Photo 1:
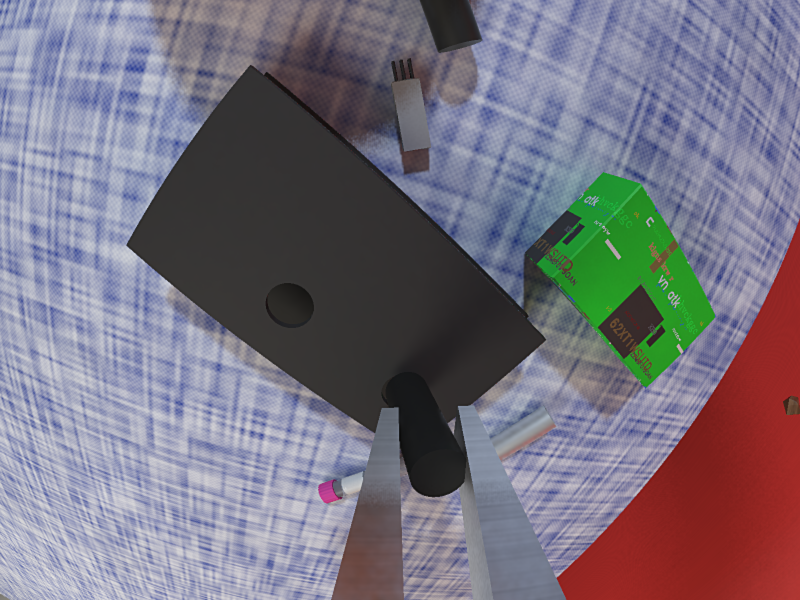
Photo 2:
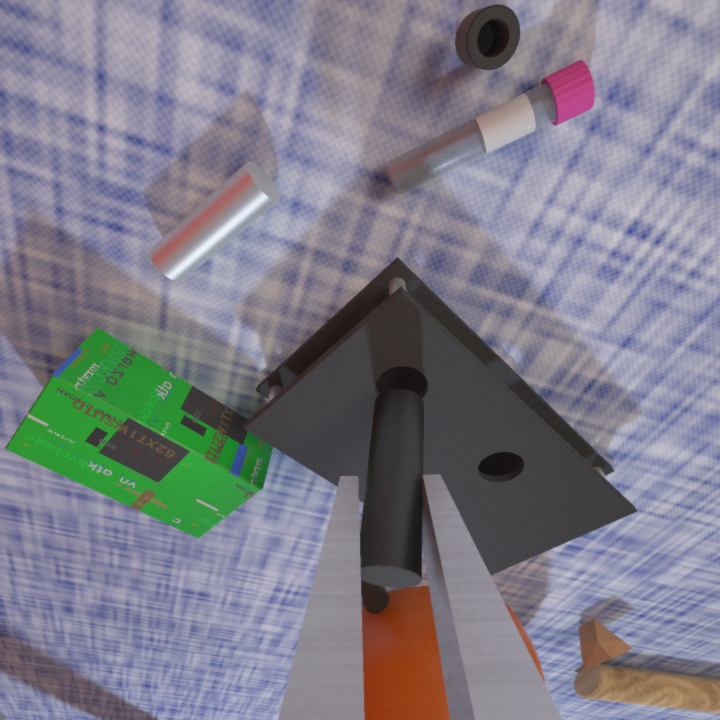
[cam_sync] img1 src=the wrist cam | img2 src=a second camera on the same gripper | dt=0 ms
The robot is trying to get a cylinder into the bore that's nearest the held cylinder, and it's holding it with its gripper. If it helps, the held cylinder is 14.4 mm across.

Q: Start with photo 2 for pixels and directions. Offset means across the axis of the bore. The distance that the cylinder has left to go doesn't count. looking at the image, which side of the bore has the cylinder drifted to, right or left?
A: left
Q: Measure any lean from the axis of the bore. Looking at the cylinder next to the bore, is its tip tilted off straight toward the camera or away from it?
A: Its tip is tilted off toward the camera.
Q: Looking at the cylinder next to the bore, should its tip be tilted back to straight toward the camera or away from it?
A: Its tip should be tilted back away from the camera.
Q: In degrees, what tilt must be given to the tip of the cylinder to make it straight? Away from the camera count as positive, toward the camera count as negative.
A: +11°
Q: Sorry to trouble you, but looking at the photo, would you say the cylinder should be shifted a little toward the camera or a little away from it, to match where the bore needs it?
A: toward
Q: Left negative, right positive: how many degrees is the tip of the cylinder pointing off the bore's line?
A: 6°
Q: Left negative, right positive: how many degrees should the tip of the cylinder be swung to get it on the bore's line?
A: -6°
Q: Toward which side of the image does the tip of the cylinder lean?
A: Right
